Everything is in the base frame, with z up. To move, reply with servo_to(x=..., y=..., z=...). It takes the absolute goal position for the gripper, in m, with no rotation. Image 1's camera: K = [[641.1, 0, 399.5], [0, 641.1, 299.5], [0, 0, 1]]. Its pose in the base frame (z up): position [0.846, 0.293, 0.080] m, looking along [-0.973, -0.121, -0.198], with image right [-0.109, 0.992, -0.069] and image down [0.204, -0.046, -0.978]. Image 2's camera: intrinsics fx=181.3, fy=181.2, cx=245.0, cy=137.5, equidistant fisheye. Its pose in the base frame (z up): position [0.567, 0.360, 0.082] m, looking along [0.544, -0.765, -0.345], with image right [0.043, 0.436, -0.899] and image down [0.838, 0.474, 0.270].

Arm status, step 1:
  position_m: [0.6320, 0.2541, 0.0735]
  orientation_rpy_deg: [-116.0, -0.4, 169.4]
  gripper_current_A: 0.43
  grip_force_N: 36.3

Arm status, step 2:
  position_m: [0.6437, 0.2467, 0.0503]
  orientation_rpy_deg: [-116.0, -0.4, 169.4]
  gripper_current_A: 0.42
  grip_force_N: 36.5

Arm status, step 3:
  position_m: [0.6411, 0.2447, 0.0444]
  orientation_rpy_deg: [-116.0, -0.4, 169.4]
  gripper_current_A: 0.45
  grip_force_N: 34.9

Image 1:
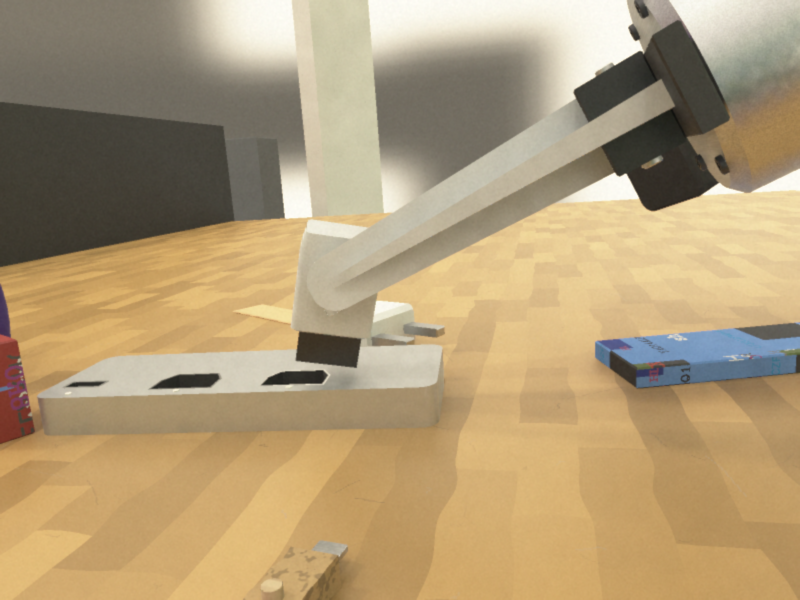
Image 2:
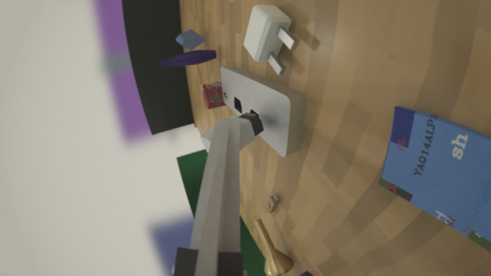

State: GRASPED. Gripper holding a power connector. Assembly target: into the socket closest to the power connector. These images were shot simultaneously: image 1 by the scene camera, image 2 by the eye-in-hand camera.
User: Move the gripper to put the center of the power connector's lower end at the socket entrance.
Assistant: servo_to(x=0.6452, y=0.2347, z=0.0381)
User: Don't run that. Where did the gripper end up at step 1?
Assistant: [0.6320, 0.2541, 0.0735]
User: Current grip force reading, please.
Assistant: 34.9 N
